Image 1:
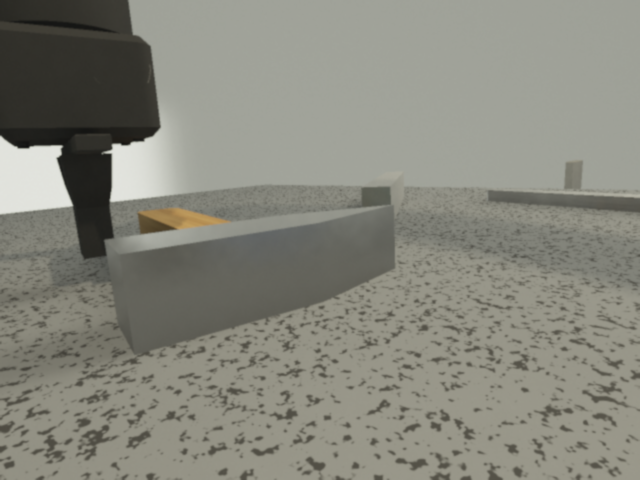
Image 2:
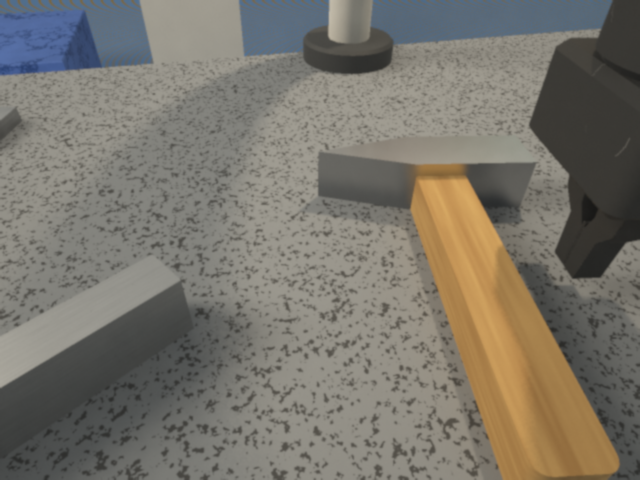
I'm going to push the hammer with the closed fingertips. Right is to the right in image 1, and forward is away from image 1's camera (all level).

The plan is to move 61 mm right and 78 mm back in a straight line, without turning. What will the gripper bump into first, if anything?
The hammer
